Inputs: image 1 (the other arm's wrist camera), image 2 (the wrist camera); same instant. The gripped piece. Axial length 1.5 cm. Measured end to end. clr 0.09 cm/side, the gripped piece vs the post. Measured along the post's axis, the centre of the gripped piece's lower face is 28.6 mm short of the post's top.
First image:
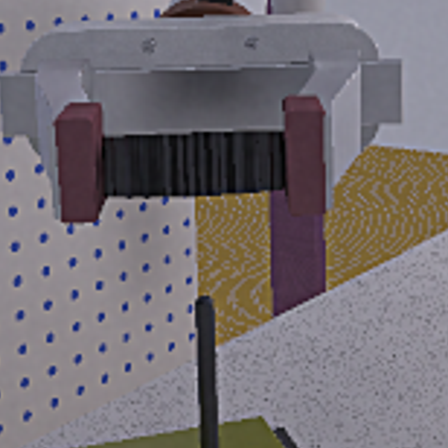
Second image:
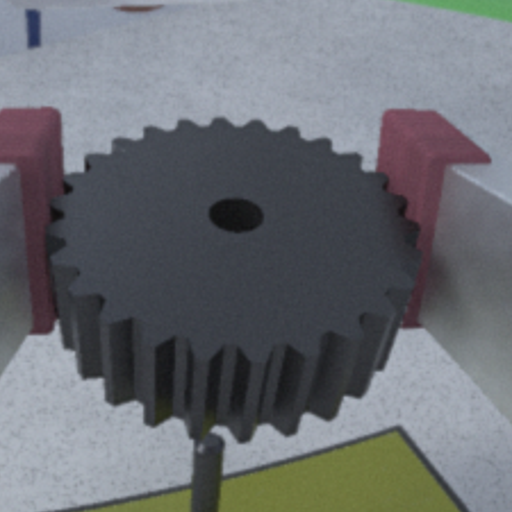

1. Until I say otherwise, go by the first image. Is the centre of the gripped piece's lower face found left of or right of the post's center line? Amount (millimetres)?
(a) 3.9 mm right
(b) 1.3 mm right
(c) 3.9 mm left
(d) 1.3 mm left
d
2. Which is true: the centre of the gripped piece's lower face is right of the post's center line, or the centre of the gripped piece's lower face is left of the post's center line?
Left
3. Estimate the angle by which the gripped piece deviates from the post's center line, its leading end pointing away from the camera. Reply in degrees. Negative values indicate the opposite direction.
-11
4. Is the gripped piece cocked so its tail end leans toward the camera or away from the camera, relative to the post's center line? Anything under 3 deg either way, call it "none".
Away
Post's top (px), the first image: (204, 297)
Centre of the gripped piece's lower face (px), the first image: (195, 192)
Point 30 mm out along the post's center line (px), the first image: (200, 187)
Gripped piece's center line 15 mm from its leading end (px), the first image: (193, 134)
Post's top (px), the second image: (209, 439)
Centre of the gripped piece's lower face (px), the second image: (227, 299)
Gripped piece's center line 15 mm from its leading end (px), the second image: (236, 216)
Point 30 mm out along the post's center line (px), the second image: (218, 289)
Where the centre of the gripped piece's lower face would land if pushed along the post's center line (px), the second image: (217, 441)
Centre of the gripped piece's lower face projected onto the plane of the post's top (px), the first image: (199, 297)
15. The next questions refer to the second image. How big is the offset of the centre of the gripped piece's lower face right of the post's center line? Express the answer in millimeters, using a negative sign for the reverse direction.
1.4
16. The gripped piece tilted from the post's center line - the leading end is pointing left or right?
Left
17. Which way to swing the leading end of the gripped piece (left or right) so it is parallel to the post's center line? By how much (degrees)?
Right, 2 deg
